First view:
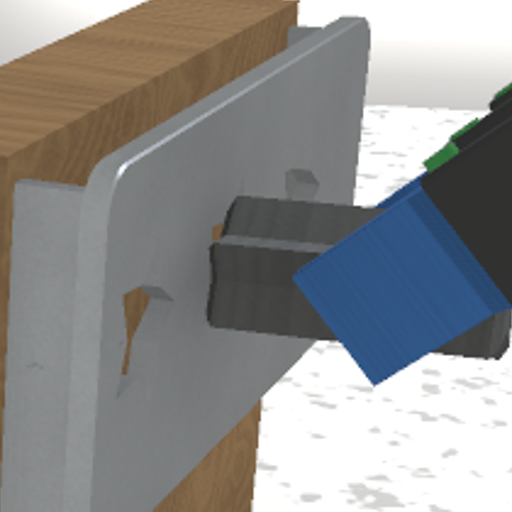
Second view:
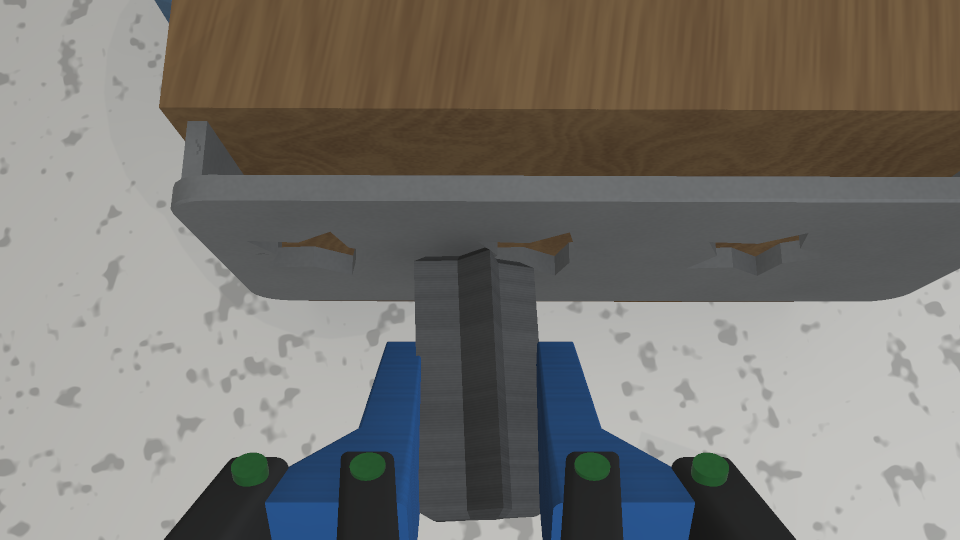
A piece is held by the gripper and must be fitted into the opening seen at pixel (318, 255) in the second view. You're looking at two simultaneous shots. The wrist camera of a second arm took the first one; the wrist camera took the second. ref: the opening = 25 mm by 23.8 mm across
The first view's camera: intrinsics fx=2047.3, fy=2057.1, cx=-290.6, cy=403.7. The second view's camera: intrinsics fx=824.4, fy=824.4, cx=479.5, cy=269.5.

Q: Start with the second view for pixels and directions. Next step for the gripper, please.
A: Tilt the piece's back end 2° left, pivoting on its tip. Shift the piece 25.9 mm left and 4.7 mm away from the camera. Then push it straight in.
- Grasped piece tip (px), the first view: [220, 267]
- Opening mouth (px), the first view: [145, 326]
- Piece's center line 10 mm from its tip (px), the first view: [286, 274]
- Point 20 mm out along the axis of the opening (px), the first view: [284, 349]
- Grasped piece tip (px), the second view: [468, 264]
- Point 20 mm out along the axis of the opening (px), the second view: [312, 368]
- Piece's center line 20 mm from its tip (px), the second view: [473, 379]
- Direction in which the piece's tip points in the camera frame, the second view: [-0.05, -0.95, 0.31]
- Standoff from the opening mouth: 2.3 mm
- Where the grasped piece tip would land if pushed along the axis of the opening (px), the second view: [468, 251]
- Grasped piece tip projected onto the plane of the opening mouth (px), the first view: [205, 265]
